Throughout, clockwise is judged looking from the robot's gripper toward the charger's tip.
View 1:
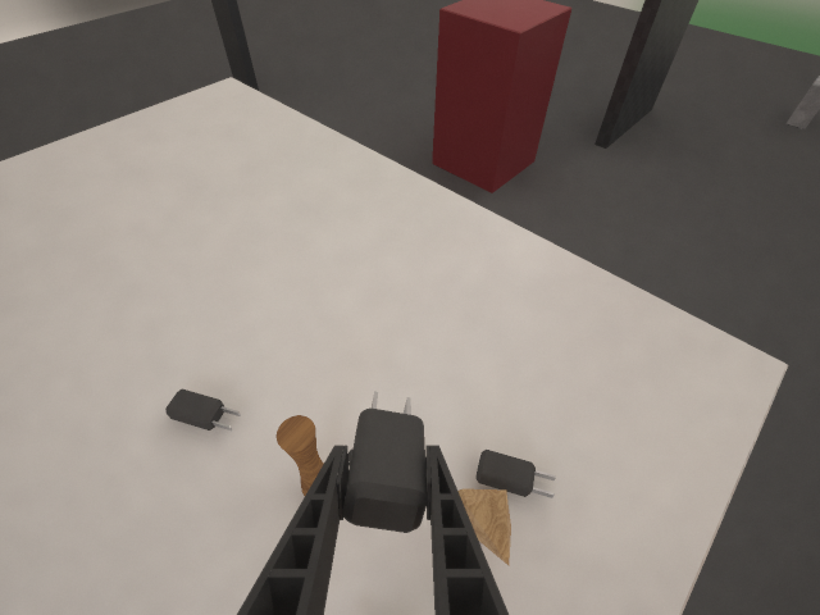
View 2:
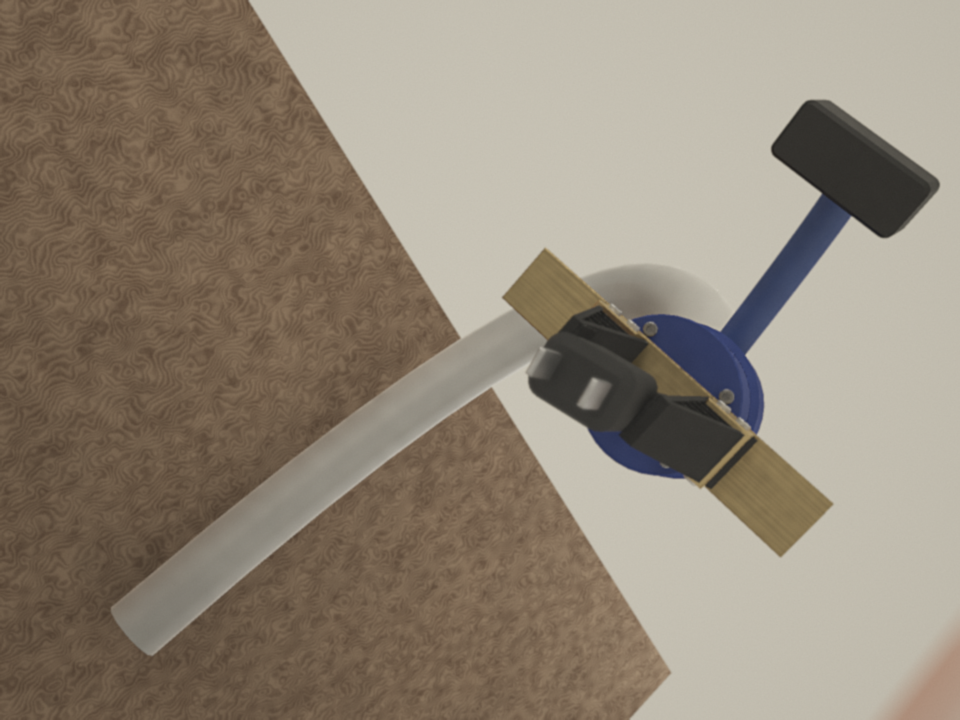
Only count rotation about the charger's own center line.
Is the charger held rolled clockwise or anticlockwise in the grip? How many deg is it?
12° clockwise

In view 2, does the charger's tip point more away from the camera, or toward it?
Toward

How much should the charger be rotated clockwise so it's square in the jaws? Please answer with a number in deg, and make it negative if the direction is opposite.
-12
